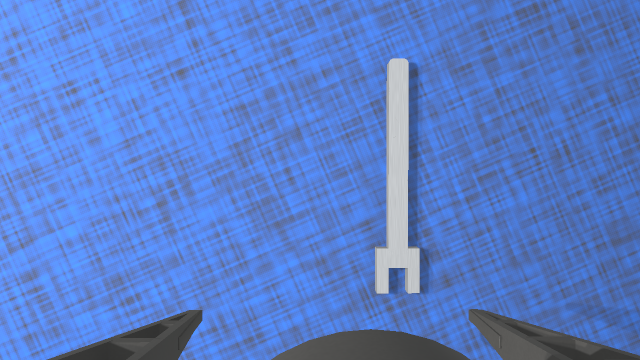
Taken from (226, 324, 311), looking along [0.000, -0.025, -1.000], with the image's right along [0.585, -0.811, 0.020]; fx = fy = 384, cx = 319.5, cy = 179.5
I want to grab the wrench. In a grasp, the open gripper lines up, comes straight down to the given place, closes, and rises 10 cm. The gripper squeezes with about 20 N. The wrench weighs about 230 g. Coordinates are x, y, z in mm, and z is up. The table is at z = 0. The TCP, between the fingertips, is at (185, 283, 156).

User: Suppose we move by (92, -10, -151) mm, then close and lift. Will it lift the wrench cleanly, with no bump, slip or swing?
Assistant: Yes.

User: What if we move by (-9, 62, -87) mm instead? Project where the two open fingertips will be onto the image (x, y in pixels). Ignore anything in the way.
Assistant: (153, 218) and (325, 219)

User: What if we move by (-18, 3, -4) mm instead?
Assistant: (173, 343) and (432, 342)
